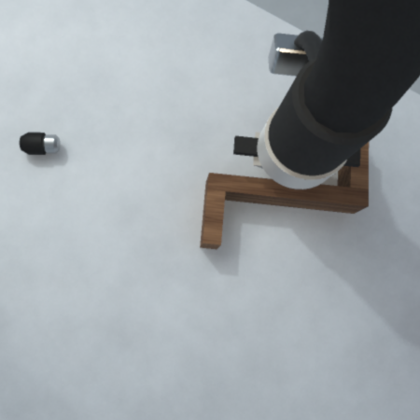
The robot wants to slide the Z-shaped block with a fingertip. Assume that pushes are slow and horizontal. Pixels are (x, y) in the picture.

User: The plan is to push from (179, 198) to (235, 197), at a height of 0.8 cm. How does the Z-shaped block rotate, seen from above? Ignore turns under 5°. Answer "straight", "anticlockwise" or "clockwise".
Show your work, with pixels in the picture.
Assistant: In the picture, it goes mostly right.
The center of mass is at (283, 193).
The push's line passes through the center of mass.
Pushing right, through the center of mass, slides it with almost no turn.
Answer: straight
